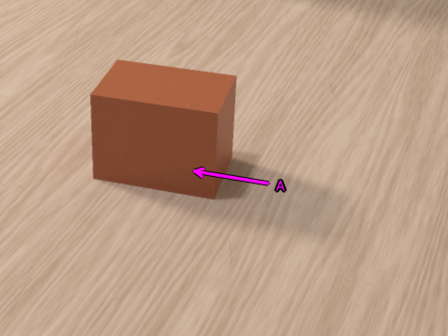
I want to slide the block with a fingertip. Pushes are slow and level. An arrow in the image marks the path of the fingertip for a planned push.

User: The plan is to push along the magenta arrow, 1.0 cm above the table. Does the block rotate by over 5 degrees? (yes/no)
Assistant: yes
